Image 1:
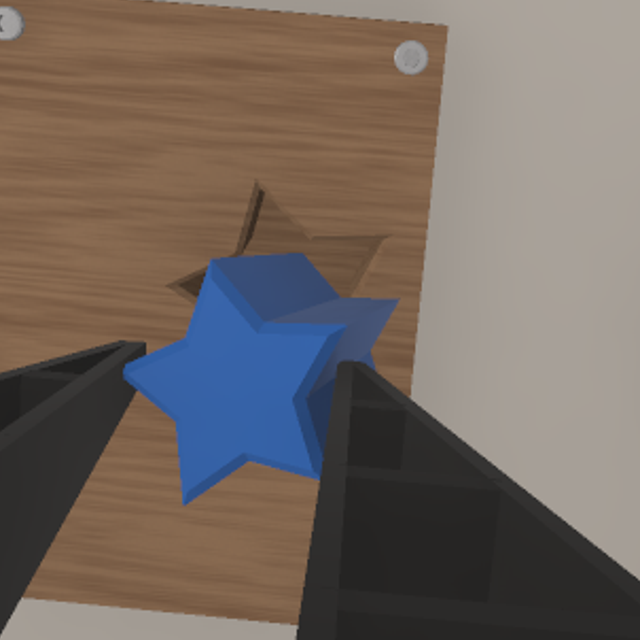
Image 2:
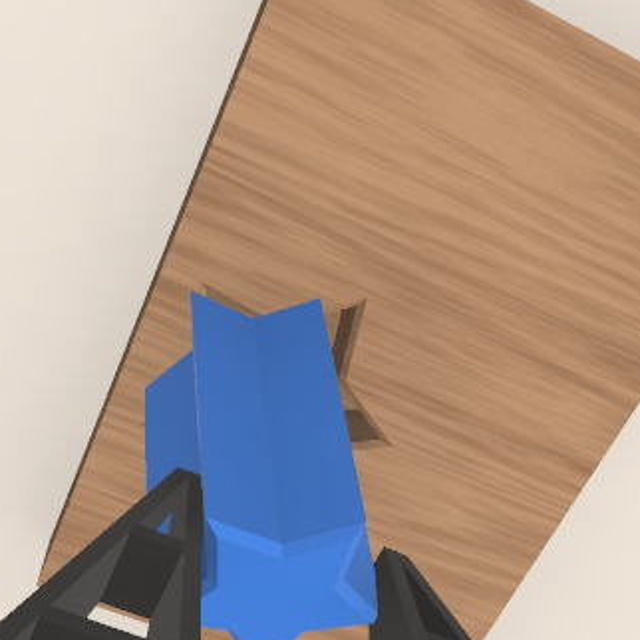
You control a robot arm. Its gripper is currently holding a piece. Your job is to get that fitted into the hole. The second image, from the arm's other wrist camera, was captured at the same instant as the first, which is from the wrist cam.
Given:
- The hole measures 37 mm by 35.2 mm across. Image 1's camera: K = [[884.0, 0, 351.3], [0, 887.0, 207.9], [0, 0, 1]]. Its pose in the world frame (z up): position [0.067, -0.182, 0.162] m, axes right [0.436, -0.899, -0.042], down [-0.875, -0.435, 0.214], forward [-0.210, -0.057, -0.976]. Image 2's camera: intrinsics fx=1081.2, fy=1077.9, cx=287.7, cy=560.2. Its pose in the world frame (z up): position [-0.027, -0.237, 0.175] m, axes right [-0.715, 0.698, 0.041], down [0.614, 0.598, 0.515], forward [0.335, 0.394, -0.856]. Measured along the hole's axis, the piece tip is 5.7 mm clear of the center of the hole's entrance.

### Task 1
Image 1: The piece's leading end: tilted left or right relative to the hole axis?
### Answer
Right
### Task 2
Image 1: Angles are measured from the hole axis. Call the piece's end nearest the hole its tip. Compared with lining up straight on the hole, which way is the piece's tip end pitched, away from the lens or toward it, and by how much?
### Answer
Away from the lens, 11.5°
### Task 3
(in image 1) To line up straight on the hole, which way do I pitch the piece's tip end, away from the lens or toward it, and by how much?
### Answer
Toward the lens, 11.5°
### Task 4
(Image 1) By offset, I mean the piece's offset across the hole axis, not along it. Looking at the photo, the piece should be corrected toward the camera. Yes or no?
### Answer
Yes
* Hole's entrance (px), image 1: (287, 296)
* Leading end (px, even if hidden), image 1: (321, 343)
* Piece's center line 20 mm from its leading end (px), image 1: (291, 359)
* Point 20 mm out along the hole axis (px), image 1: (272, 337)
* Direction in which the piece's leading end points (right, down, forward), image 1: [0.19, 0.03, 0.98]
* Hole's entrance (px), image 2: (271, 397)
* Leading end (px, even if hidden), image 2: (246, 361)
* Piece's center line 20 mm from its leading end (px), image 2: (256, 450)
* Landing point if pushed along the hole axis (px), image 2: (245, 348)
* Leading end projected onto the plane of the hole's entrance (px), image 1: (324, 331)
